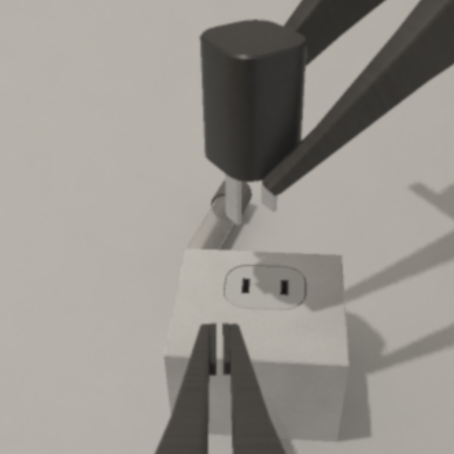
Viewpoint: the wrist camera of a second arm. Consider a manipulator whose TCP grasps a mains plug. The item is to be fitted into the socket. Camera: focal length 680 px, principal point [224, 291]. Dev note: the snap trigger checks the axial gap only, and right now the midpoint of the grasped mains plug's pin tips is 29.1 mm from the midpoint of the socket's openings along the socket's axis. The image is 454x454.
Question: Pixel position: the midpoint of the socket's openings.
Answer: [265, 286]
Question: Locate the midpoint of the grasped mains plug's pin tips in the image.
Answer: [251, 214]
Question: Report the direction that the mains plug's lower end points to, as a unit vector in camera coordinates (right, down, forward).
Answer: [0.02, 0.78, 0.63]
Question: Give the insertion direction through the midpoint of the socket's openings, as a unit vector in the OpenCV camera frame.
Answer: [0.02, 0.73, 0.68]
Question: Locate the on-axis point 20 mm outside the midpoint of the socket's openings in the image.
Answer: [266, 238]
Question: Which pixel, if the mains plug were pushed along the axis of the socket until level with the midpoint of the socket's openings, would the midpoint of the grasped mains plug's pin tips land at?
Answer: [250, 285]
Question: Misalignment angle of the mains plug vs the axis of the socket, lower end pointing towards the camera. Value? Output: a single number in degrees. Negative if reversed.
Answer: 4
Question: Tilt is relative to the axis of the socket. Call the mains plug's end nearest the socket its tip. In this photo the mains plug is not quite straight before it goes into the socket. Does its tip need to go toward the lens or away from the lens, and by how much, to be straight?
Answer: Away from the lens, 4°
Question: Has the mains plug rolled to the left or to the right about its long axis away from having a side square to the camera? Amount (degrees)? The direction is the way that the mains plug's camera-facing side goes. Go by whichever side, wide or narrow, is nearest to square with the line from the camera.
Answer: Right, 33 degrees
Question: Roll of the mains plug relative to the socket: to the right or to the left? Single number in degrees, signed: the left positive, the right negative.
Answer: -36
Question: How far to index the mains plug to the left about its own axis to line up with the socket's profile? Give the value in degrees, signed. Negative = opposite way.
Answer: 36
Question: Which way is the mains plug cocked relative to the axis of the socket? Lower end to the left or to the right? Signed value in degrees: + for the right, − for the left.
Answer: 0
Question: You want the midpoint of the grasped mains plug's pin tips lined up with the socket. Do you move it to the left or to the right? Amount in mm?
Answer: Right, 4.7 mm
